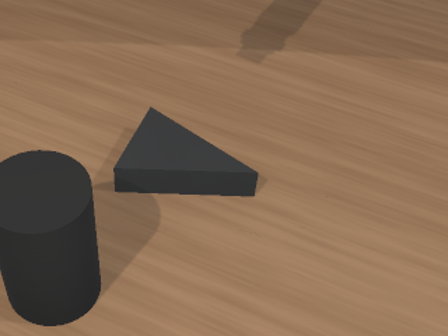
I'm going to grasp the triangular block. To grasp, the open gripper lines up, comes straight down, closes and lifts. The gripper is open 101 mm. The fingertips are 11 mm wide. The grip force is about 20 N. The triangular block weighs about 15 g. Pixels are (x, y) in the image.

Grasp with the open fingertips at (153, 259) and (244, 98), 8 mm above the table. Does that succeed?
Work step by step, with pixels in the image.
Way in: clear.
The fingers overlap it by 7 mm from their tips.
Width at the pads: 19 mm
Once gripped, the pads press on it about 20° from head-on.
Weight: about 15 g
Center of mass: (173, 160), 14 mm horizontally from the middle of where it's gripped
The pads can hold that.
Answer: Yes
